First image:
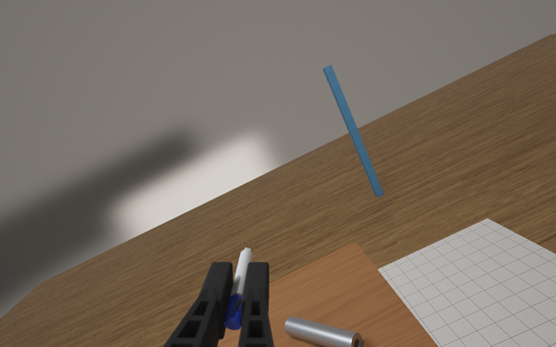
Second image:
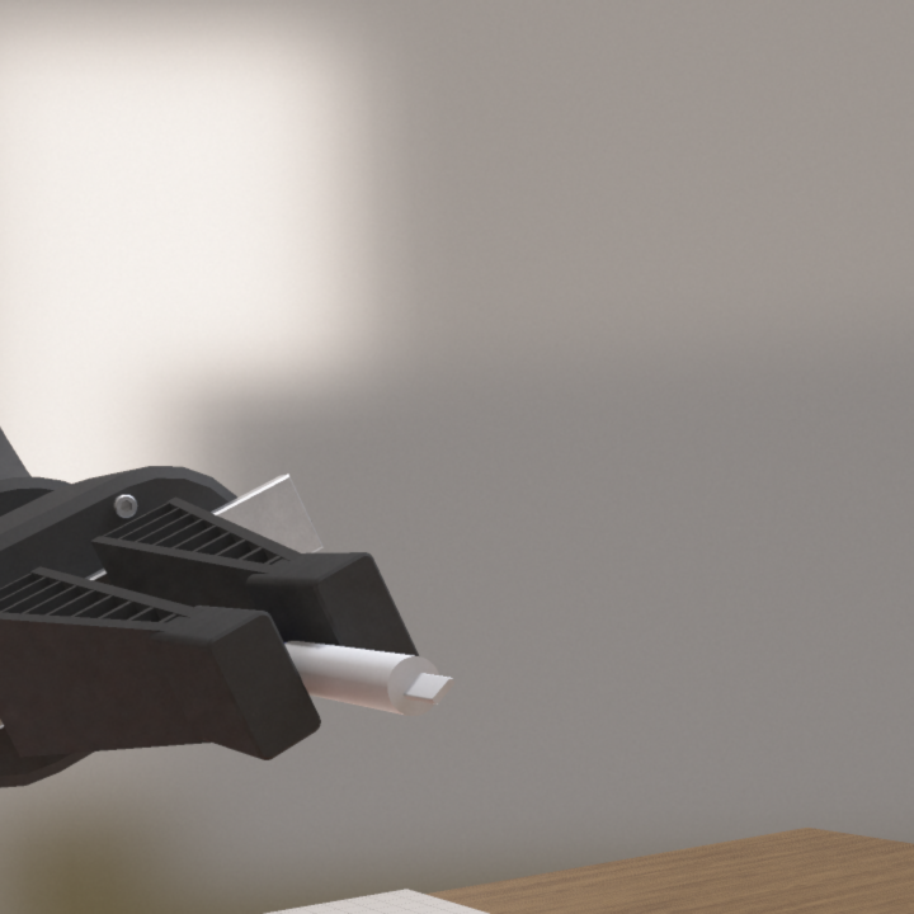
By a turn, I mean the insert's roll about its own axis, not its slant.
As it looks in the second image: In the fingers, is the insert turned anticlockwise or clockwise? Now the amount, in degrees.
18 deg anticlockwise

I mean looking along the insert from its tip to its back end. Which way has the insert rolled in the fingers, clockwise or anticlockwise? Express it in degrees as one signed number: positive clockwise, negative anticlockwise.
-18

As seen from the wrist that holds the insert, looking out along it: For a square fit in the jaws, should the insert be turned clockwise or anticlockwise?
Anticlockwise
